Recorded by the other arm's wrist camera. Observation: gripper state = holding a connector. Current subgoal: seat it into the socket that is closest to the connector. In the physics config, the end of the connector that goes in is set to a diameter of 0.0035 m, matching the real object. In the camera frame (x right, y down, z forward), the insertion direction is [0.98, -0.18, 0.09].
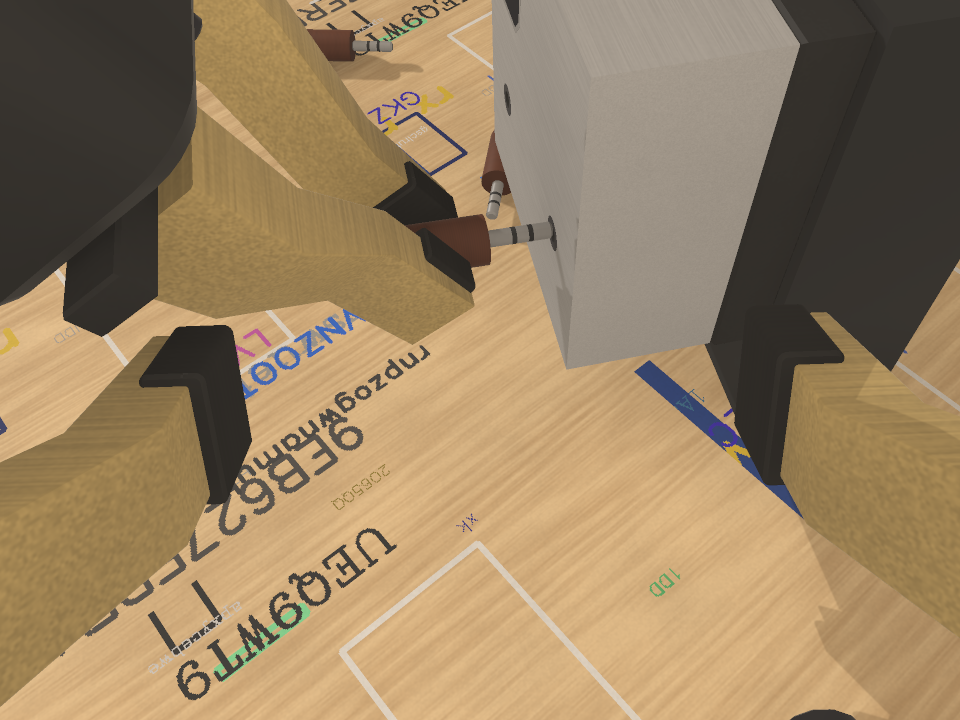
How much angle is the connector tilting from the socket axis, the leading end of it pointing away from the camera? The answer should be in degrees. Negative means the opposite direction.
+2.9
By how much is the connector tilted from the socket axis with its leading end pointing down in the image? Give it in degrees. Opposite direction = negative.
+1.1
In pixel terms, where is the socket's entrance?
(552, 233)
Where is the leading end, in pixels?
(551, 229)
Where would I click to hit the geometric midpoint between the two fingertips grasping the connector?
(429, 264)
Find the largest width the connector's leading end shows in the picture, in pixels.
12
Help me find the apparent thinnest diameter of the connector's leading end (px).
3
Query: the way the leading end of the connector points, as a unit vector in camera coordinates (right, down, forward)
[0.98, -0.17, 0.14]
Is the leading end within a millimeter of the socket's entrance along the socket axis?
yes
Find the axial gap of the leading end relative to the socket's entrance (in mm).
0.2
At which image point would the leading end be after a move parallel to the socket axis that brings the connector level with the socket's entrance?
(552, 229)
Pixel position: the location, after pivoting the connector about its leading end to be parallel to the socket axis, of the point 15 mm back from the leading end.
(480, 241)
